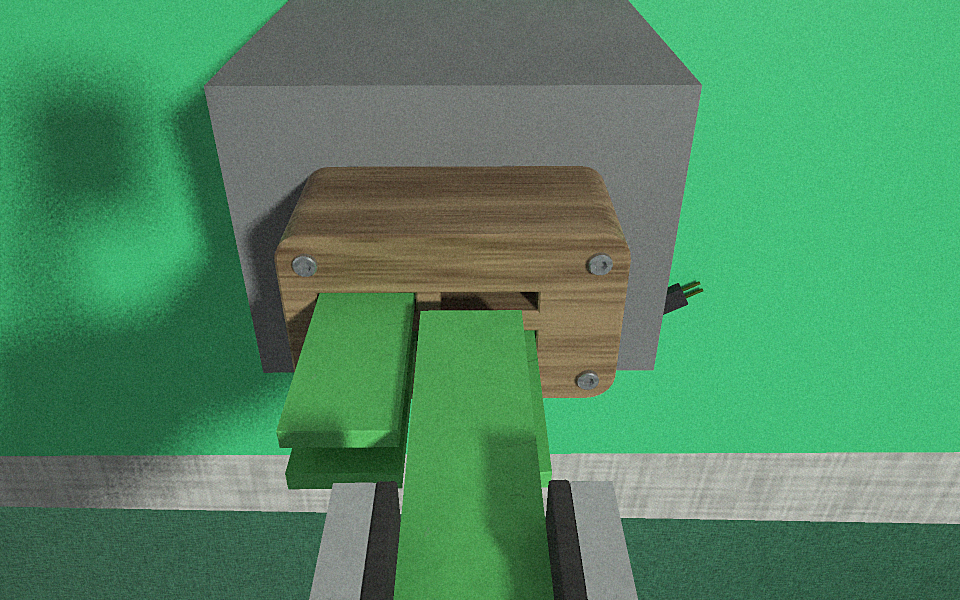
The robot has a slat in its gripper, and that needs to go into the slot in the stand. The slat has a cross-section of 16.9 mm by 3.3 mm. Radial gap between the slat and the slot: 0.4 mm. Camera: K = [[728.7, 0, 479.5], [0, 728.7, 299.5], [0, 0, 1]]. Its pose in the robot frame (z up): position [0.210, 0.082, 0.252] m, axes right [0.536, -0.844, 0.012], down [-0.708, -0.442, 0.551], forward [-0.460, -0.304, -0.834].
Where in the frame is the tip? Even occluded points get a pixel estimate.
(471, 317)
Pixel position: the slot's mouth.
(489, 302)
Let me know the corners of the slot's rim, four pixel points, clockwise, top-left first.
(440, 293), (538, 293), (537, 311), (440, 312)
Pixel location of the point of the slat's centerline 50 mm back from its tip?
(473, 572)
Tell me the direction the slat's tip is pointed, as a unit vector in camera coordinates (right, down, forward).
[-0.02, -0.55, 0.84]
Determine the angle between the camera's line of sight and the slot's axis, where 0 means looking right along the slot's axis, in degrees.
34°
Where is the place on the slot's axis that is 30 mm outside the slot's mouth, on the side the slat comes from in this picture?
(494, 416)
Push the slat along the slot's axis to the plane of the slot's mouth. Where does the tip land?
(471, 290)
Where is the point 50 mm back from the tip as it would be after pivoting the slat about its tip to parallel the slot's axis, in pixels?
(472, 573)
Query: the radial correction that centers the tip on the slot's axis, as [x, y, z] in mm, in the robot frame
[-0.5, -4.2, 0.0]
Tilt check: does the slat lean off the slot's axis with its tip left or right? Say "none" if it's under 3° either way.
none
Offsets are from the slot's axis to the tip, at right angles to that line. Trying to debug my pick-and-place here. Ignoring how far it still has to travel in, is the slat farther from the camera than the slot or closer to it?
Closer
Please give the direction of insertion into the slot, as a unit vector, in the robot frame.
[0.00, 0.00, -1.00]
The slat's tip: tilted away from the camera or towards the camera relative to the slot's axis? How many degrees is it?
0°
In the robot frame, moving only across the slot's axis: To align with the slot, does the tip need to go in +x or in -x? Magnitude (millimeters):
-x, 0.5 mm
